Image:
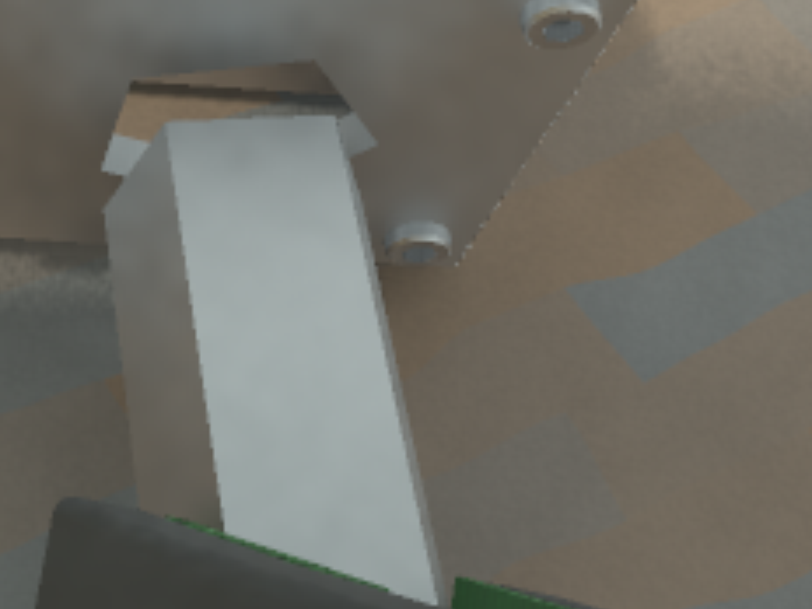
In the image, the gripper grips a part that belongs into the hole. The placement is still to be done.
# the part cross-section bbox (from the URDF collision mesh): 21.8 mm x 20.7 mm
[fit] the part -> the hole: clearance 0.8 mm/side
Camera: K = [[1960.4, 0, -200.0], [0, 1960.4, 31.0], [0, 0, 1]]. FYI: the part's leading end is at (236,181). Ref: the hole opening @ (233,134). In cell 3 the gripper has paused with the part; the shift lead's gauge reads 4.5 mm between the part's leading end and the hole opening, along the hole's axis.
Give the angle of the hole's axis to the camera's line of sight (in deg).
58
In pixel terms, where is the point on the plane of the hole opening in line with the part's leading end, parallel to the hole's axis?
(232,135)
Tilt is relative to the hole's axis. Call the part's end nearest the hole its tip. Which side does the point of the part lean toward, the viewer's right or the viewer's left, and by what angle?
The viewer's left, 4°
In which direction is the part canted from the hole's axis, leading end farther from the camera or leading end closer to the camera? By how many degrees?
2 deg farther
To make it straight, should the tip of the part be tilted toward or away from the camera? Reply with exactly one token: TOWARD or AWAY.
TOWARD
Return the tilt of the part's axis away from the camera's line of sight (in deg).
58
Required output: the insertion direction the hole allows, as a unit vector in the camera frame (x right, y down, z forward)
[0.05, -0.82, 0.57]
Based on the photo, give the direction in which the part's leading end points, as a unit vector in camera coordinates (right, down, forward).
[-0.01, -0.79, 0.61]
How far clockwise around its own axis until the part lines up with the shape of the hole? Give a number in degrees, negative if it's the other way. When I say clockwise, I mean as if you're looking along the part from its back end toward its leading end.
-11
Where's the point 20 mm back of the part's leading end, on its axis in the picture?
(273,397)
